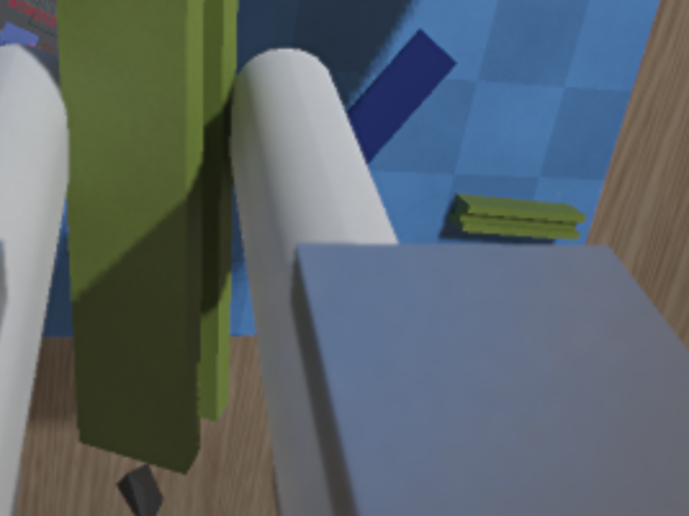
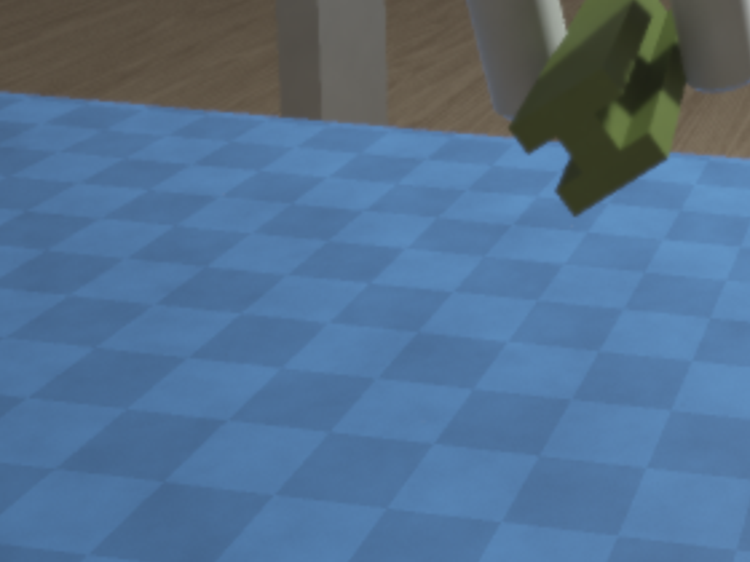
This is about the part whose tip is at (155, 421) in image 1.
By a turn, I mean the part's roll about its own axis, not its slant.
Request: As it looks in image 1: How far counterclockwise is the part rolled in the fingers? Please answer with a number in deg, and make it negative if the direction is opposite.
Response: -24
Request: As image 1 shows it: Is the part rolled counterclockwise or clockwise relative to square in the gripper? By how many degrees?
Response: clockwise, 24°
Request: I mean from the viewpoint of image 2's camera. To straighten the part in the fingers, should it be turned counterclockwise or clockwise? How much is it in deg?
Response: clockwise, 24°
